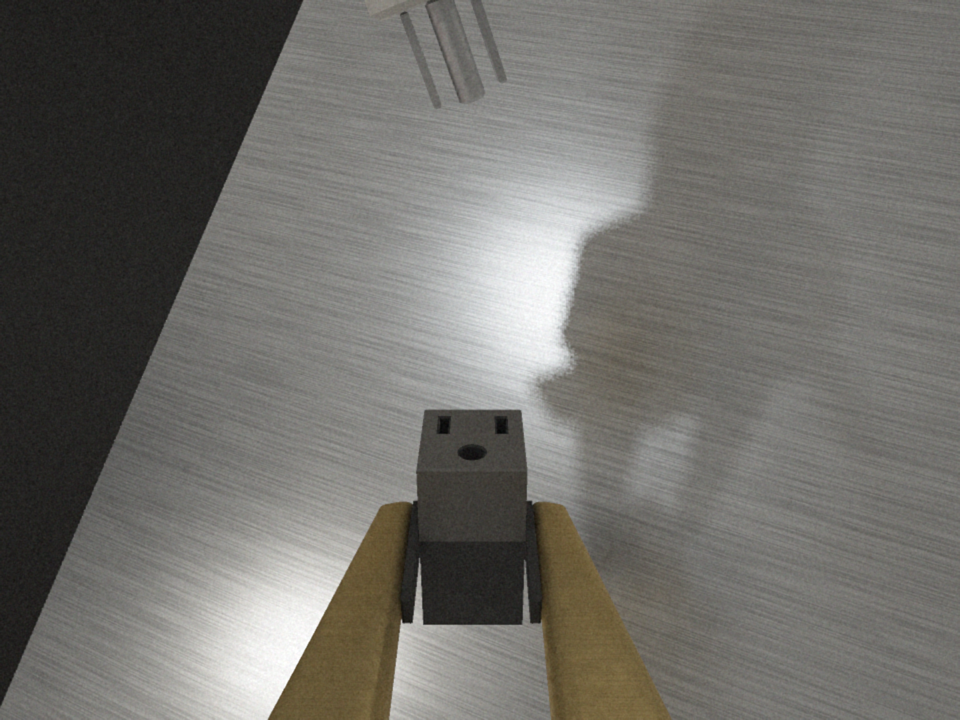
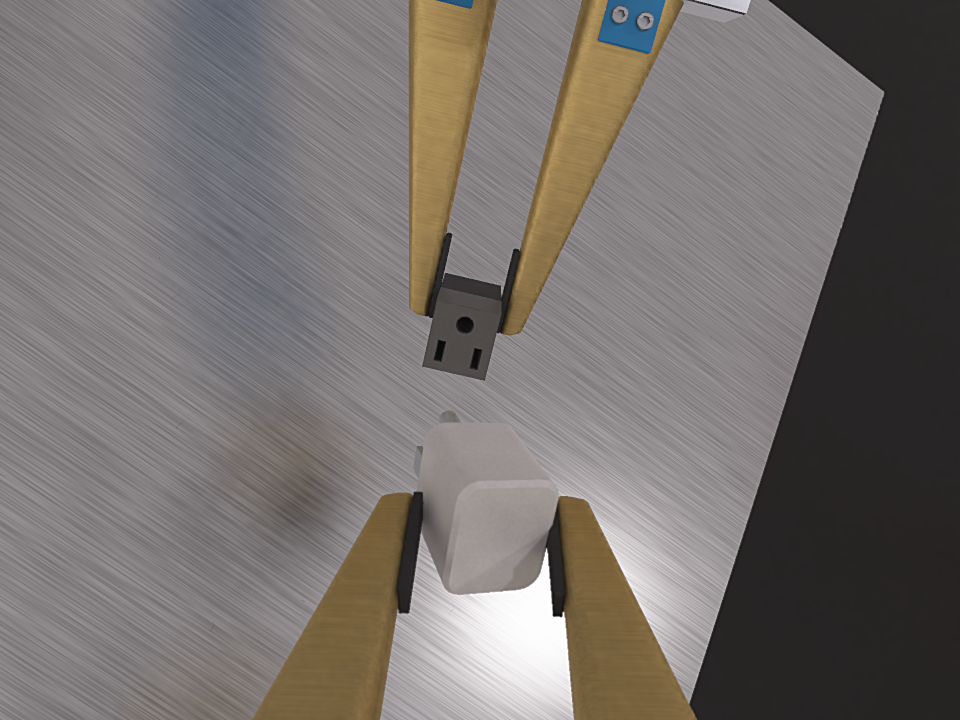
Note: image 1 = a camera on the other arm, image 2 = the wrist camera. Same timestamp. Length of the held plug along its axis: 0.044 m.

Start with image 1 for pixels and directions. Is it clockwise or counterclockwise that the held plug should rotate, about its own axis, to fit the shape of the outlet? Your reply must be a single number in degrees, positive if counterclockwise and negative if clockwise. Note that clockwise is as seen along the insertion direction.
-4
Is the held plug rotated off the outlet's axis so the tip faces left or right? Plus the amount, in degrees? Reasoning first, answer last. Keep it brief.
Tip at (471,97)
10 mm back along its center line: (451,40)
If it were straight, that would be at (471,36)
The difference has a component of 19.6 px left
At about 5.75 px/mm, that's 19.6 / 5.75 = 3.4 mm
Its tail end leans asin(3.4 / 10) = 20° that way, so its tip points right
=> Right, 20°
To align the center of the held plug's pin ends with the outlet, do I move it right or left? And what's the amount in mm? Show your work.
Tip at (471,97), outlet at (472,437)
Gap along the axis ≈ 68.7 mm
Pushed straight in, it lands at (473,426)
Its miss has a component of 0.9 px right
Scale that way ≈ 4.61 px/mm
Offset = 0.9 / 4.61 = 0.2 mm
=> Left, 0.2 mm
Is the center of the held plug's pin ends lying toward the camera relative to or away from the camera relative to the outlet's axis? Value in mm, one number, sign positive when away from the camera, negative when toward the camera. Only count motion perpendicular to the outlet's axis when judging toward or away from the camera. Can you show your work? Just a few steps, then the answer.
Image 1: tip at (471,97), outlet at (472,437)
Image 2: tip at (444,438), outlet at (461,341)
Let g be the gap along the axis, d the offset away from image 1's camera, and s the offset to the right in image 1
s ≈ 0.2 mm
In image 1 it looks 60.7 mm out along the axis: 0.85 g + 0.53 d = 60.7
In image 2 it looks 25.3 mm out along the axis: 0.31 g + 0.95 d - 0.06 s = 25.3
Solving: g = 68.8 mm, d = 4.2 mm
=> 4.2
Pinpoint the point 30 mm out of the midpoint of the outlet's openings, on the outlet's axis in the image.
(471,306)
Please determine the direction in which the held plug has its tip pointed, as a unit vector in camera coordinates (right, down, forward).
[0.34, 0.84, 0.41]
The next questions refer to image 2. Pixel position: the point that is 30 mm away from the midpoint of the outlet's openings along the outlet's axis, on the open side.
(456,371)
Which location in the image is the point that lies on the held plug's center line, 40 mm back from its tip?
(495,528)
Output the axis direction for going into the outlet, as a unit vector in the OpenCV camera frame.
[0.02, -0.33, 0.94]
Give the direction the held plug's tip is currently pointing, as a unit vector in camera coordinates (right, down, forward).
[-0.31, -0.38, 0.87]
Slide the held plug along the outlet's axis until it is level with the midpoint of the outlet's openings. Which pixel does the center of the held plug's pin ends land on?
(457,352)
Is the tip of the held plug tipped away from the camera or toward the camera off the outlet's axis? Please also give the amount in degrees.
Toward, 1°
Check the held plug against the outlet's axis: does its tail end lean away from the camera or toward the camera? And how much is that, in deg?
Away, 1°
